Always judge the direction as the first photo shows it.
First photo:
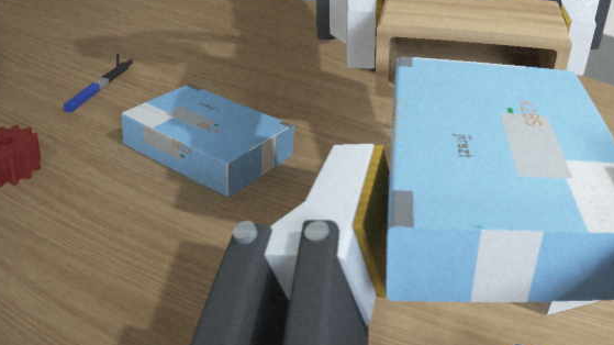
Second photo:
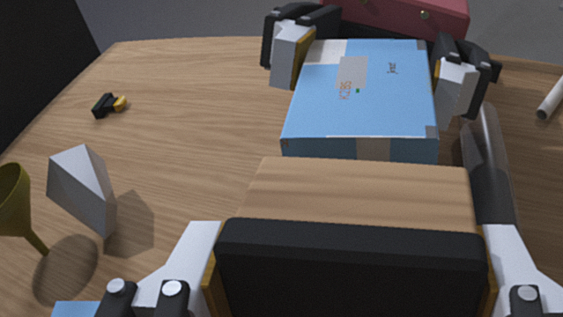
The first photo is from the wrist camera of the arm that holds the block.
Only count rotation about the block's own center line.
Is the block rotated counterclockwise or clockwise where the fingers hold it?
Clockwise
